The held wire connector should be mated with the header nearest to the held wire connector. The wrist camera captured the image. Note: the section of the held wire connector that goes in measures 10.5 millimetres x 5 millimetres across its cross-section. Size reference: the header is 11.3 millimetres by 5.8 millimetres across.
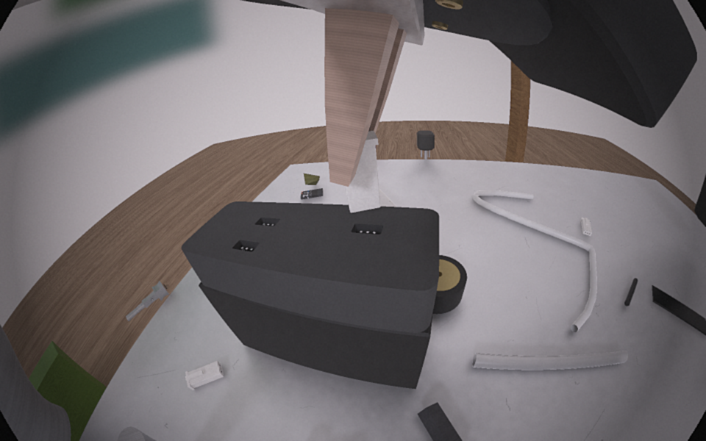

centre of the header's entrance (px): [367, 228]
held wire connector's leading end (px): [364, 205]
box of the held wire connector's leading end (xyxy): [348, 198, 380, 213]
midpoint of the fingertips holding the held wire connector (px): [351, 166]
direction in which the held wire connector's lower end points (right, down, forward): [0.13, 0.70, 0.70]
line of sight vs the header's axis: 55 degrees
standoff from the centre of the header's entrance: 9.9 mm
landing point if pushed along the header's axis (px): [366, 229]

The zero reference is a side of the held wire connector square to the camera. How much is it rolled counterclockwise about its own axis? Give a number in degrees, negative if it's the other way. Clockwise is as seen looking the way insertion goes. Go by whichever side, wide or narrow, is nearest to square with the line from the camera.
5

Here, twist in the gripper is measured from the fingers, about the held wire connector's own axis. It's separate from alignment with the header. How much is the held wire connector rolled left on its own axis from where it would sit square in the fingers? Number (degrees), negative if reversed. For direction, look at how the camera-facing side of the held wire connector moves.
-22

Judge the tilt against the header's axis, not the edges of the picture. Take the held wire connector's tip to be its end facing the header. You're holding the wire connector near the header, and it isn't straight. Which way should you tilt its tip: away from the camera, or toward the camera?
toward

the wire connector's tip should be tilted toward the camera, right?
yes

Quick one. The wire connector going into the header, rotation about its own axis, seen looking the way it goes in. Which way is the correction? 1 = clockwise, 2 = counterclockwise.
1
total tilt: 12 degrees
